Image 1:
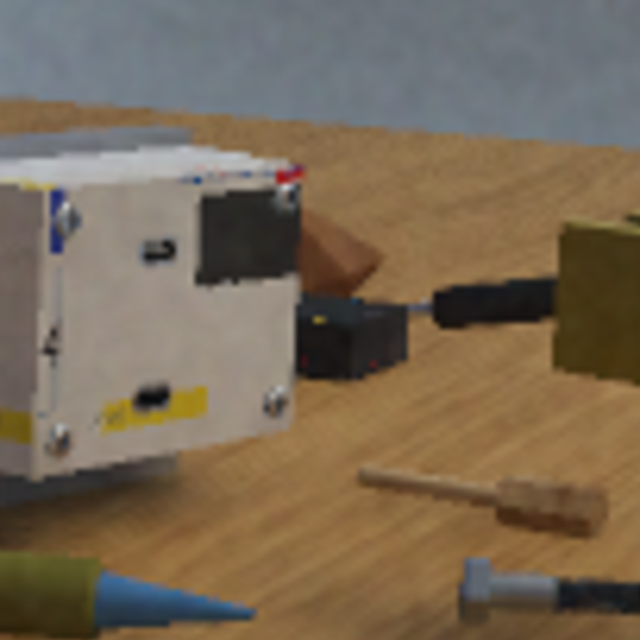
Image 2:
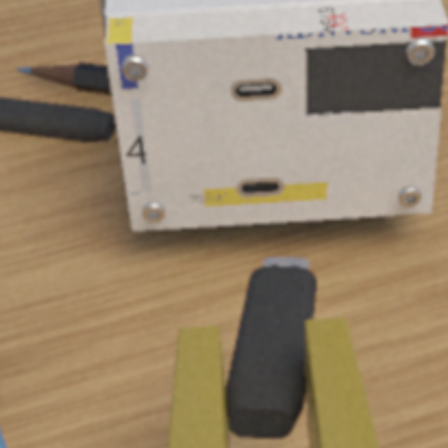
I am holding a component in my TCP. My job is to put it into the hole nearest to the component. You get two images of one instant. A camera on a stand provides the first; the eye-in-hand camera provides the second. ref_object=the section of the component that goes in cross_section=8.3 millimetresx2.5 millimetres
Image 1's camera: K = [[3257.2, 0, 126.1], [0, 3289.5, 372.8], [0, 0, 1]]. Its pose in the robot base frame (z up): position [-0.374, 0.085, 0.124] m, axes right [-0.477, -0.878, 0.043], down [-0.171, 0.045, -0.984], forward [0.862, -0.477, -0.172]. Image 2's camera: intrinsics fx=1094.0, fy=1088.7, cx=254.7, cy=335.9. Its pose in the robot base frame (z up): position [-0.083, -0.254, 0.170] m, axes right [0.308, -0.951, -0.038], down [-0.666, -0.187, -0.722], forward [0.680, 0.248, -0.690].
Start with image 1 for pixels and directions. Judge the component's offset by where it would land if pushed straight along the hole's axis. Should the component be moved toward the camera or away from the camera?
toward the camera

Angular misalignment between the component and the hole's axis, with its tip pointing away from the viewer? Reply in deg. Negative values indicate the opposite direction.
10
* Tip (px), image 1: (423, 310)
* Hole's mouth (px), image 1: (158, 252)
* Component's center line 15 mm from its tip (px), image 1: (491, 303)
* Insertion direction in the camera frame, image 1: [-0.76, -0.14, 0.64]
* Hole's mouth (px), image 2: (256, 89)
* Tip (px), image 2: (286, 263)
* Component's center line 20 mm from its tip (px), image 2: (277, 321)
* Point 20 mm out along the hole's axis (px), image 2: (261, 142)
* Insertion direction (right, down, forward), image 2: [-0.05, -0.69, 0.72]
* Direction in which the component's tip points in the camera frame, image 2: [0.10, -0.52, 0.85]
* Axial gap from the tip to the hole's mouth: 54.1 mm
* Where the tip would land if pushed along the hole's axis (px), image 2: (268, 101)
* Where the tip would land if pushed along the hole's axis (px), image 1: (167, 268)

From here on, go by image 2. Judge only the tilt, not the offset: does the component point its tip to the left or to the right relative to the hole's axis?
Right

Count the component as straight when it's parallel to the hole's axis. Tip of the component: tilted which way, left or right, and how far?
7° to the right

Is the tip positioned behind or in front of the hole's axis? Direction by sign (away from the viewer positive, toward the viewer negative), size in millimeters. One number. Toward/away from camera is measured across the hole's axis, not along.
3.1
